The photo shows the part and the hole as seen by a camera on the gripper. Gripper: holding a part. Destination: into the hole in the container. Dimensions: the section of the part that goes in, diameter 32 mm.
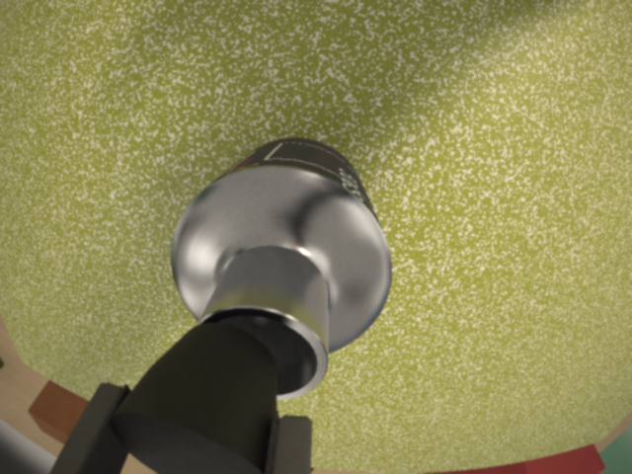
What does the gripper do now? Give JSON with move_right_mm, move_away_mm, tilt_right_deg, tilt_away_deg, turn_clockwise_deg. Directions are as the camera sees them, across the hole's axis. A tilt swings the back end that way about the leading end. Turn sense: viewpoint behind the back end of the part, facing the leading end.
{"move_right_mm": 7.6, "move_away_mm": -0.3, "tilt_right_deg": 4, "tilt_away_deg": 1, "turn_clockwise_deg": 0}
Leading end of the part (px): (227, 362)
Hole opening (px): (257, 361)
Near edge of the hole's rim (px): (271, 319)
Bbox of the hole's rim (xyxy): [201, 316, 317, 395]
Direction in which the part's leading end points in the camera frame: [0.09, -0.38, 0.92]
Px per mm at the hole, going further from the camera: 2.4
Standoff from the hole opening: 3.0 mm
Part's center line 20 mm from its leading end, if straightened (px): (208, 425)
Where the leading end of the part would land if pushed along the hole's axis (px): (230, 354)
